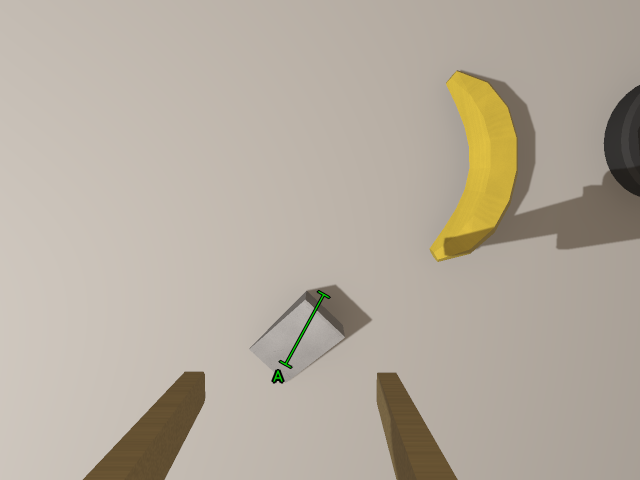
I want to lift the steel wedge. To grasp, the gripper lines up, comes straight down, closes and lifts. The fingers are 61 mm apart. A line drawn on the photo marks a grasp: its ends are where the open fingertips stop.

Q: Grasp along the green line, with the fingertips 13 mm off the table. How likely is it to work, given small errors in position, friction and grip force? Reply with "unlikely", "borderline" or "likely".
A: unlikely
